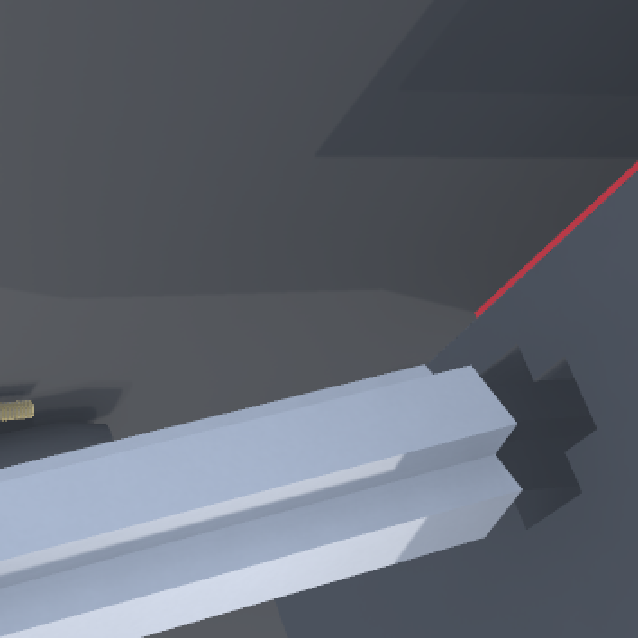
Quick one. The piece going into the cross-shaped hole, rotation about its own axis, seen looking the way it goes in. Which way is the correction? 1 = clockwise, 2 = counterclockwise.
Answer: 1

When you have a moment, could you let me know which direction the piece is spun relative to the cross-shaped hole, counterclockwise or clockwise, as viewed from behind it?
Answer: Counterclockwise

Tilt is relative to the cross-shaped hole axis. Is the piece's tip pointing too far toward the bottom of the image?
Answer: No

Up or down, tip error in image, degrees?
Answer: Up 9°

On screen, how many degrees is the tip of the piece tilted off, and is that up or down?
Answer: 9°, up

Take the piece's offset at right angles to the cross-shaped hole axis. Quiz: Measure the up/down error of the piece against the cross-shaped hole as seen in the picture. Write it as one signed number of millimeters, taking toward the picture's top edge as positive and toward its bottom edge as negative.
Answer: -1 mm
